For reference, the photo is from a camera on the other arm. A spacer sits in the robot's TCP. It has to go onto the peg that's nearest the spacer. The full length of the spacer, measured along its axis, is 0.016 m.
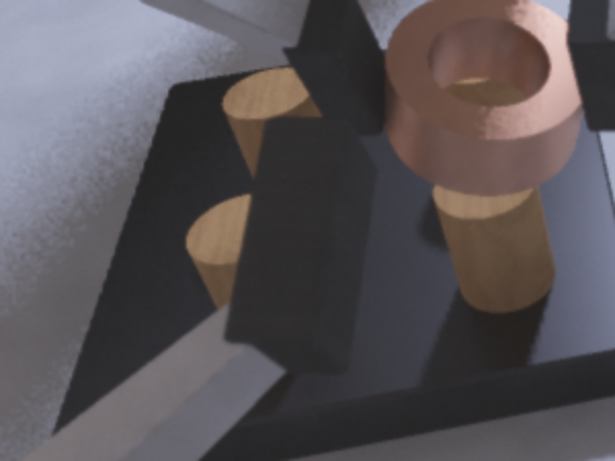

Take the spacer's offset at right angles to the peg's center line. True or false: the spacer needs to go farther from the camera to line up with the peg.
True

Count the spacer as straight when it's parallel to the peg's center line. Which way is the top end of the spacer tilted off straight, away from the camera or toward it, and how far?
Toward the camera, 17 degrees

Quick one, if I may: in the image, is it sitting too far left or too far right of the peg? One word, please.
right

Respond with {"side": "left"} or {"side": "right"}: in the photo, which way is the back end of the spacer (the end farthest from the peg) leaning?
{"side": "right"}

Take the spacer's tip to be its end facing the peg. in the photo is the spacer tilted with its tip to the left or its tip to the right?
left
